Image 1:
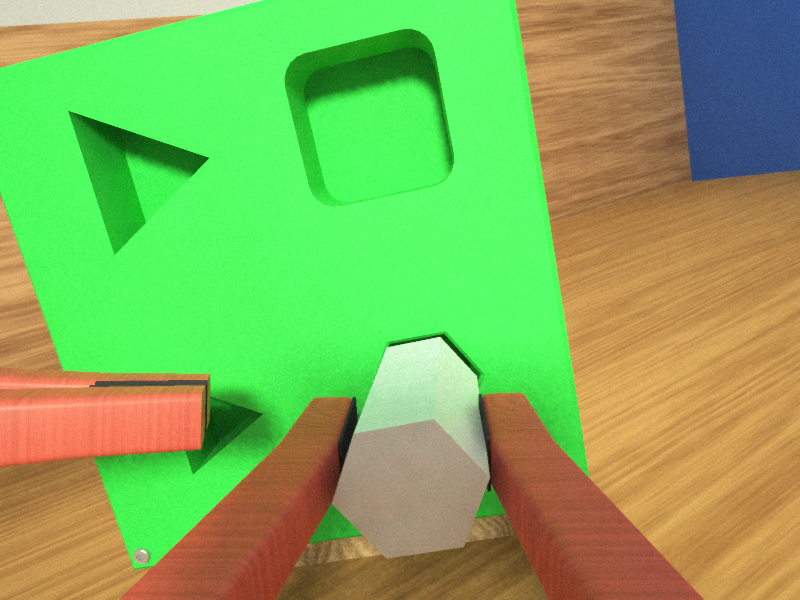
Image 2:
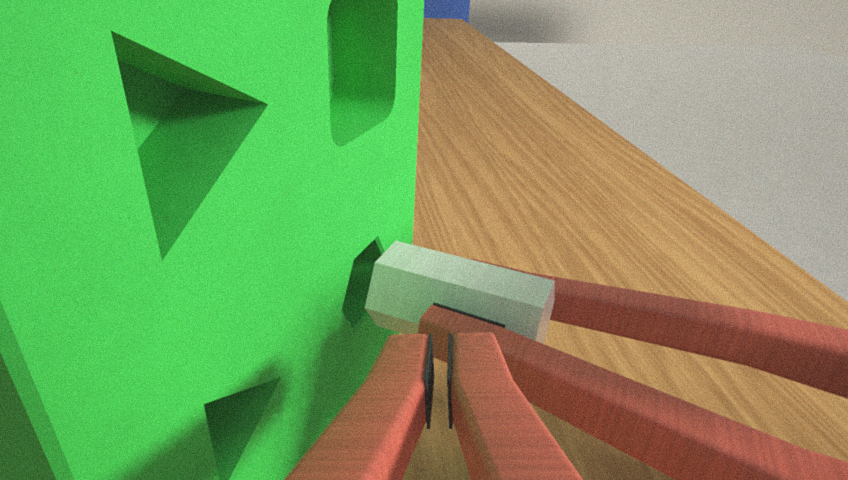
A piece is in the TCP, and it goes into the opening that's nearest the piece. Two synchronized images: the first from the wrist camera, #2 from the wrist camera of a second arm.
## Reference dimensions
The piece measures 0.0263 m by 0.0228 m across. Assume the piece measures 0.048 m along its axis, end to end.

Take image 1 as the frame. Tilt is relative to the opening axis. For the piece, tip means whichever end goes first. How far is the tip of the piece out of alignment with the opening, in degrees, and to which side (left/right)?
2 degrees, right
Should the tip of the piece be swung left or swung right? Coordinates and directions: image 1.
It should be swung left.
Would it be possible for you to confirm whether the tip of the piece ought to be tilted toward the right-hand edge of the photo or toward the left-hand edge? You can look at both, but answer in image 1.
It ought to be tilted toward the left-hand edge.
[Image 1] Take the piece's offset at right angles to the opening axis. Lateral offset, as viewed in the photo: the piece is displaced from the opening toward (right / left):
Left
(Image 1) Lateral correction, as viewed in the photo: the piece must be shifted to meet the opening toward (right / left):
Right
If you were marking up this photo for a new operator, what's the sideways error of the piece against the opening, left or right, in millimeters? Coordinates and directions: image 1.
Left, 0.7 mm
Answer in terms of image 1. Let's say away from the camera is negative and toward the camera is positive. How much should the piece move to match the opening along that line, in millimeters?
-2.3 mm
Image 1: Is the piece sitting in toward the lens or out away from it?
in
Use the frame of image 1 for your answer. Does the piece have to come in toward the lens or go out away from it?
out
